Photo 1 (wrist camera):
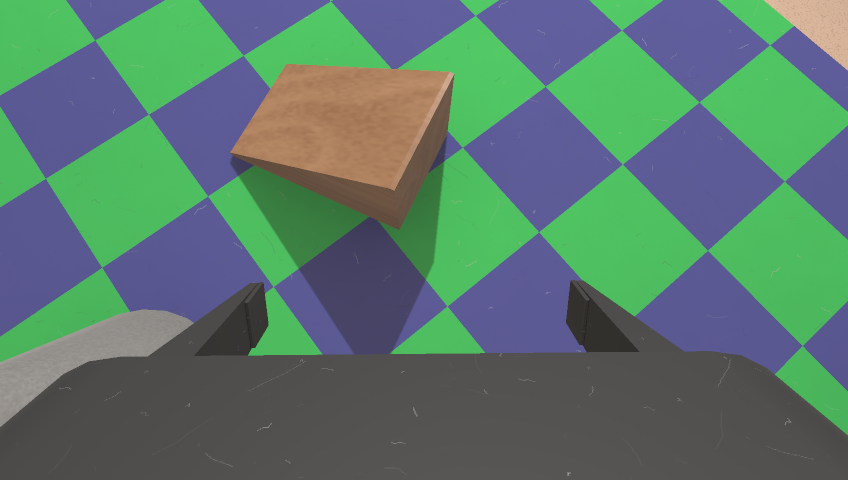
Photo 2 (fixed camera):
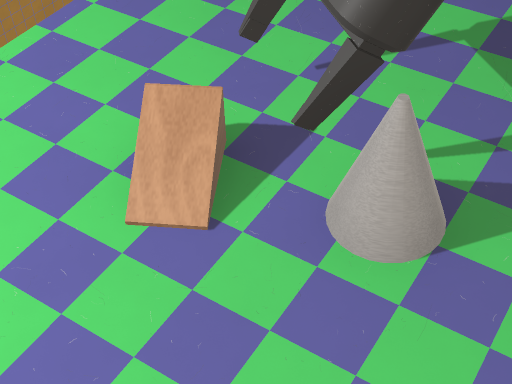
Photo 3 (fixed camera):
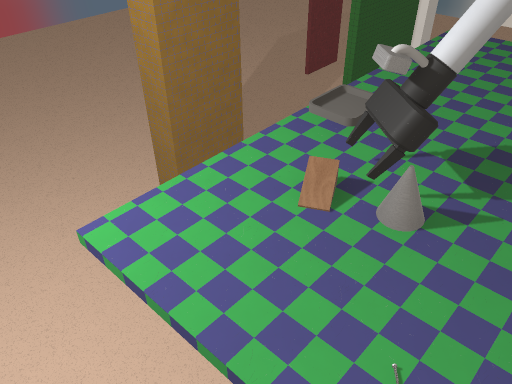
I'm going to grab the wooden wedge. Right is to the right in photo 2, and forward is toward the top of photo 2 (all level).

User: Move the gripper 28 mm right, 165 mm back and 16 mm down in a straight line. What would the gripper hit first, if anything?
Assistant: The steel cone
